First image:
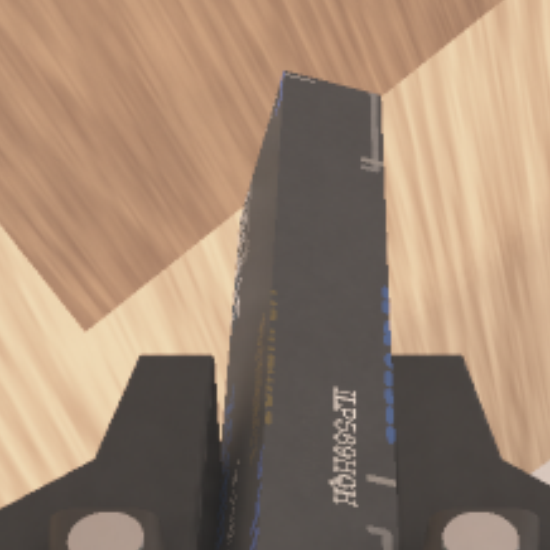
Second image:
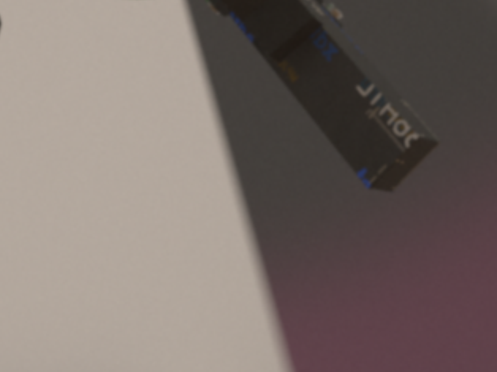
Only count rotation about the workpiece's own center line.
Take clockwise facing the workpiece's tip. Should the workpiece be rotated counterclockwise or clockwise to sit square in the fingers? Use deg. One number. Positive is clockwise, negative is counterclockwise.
16

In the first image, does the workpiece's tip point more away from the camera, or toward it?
away

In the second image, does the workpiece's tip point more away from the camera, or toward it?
toward

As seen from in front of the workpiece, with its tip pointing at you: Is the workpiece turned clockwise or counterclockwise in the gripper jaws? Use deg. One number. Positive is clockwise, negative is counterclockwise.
-16
